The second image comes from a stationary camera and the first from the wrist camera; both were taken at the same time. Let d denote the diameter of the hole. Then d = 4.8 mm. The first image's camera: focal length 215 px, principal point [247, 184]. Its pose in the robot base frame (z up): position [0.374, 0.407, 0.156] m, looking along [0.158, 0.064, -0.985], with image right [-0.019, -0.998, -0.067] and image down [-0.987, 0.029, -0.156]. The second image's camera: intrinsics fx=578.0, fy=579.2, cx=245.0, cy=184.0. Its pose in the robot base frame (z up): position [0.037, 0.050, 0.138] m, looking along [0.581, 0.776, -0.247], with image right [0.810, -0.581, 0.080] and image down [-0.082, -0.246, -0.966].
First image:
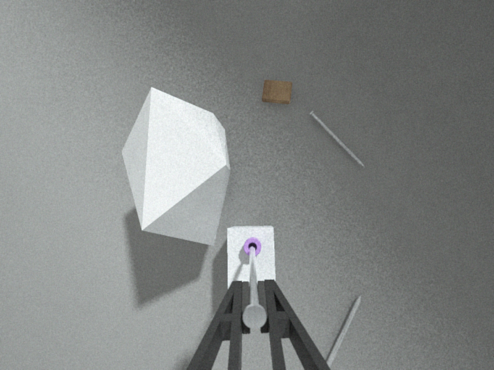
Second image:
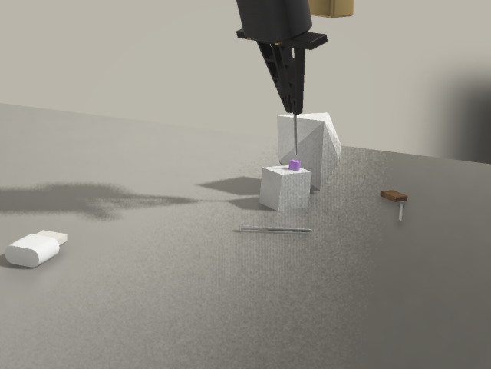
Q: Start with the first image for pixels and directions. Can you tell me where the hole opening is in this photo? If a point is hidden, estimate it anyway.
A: [252, 247]
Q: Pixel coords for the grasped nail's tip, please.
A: [252, 246]
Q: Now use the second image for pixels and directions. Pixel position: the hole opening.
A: [294, 160]
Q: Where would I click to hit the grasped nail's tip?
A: [296, 156]
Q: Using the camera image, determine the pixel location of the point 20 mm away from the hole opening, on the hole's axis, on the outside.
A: [297, 137]
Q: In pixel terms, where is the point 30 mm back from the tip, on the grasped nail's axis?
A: [295, 122]
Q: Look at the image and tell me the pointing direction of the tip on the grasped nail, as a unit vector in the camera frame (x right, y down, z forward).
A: [0.06, 0.92, 0.40]
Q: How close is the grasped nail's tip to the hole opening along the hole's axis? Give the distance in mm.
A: 4.0 mm
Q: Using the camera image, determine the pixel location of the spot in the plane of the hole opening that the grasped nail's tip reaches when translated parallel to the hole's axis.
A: [295, 160]
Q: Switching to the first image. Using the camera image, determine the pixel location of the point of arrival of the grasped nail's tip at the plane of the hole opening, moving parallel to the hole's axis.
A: [252, 245]
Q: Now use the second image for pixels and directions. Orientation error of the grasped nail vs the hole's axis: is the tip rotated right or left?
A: right
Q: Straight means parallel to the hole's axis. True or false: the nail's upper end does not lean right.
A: true
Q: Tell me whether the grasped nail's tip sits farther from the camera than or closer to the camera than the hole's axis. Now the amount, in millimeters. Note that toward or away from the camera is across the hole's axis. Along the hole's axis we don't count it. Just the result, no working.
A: farther, 0.5 mm
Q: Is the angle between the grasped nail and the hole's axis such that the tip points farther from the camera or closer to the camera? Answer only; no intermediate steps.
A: farther
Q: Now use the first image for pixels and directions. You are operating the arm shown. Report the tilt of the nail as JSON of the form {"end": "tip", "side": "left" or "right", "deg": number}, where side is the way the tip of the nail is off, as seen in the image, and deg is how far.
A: {"end": "tip", "side": "left", "deg": 3.1}
